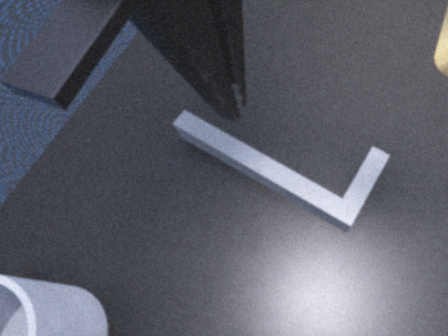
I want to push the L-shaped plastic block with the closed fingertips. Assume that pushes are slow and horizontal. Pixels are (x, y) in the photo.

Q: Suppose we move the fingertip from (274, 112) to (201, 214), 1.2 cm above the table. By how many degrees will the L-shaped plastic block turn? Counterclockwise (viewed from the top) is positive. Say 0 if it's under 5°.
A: 41
